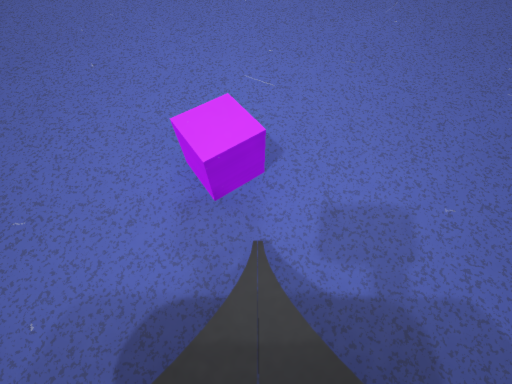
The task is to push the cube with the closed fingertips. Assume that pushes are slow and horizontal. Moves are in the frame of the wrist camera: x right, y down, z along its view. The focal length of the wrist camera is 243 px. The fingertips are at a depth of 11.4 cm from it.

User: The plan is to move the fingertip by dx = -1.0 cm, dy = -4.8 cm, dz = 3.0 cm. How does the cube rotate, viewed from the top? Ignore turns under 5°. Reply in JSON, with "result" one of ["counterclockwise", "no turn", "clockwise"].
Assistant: {"result": "counterclockwise"}

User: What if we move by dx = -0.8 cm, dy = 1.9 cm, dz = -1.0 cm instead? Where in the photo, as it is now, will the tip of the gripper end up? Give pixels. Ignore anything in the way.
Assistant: (238, 291)
